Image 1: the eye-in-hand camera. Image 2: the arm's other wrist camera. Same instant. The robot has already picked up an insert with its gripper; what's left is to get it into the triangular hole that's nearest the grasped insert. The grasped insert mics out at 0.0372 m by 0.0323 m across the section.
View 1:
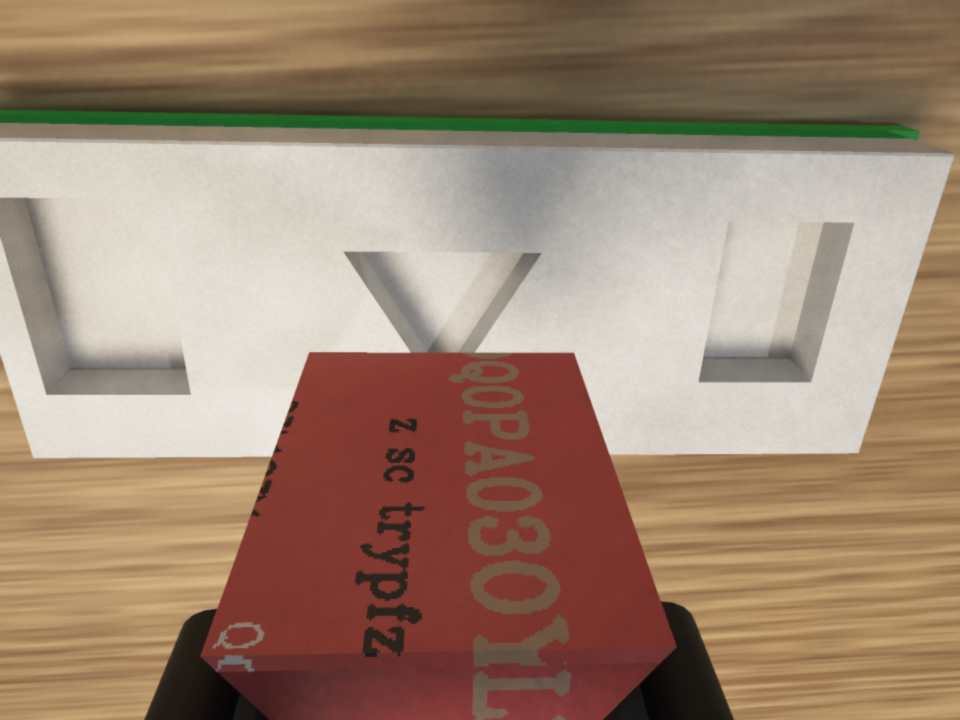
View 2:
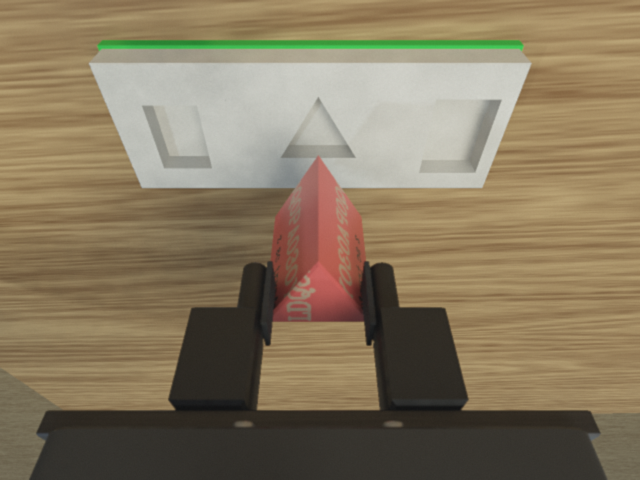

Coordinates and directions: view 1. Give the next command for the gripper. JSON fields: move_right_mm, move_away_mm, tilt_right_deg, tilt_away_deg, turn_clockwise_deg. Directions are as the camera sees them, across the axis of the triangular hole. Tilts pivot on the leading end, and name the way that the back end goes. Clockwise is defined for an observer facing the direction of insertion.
{"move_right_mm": 0.0, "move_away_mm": 0.2, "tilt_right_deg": 0, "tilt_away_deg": 0, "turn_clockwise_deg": 0}
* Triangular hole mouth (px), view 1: (442, 305)
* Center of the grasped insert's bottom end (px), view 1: (442, 414)
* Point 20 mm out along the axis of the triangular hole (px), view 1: (442, 350)
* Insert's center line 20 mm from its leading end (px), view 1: (442, 500)
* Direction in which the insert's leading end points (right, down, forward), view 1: [-0.04, -0.47, 0.88]
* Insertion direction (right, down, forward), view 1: [-0.05, -0.46, 0.89]
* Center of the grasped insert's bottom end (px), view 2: (318, 196)
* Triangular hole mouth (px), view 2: (318, 139)
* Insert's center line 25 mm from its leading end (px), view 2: (318, 241)
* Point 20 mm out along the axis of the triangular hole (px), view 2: (318, 164)
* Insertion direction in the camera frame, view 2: [0.00, -0.73, 0.68]
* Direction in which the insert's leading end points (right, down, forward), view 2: [0.00, -0.72, 0.69]
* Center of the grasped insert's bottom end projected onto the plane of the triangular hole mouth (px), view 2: (318, 139)
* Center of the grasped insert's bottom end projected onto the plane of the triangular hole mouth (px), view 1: (442, 304)
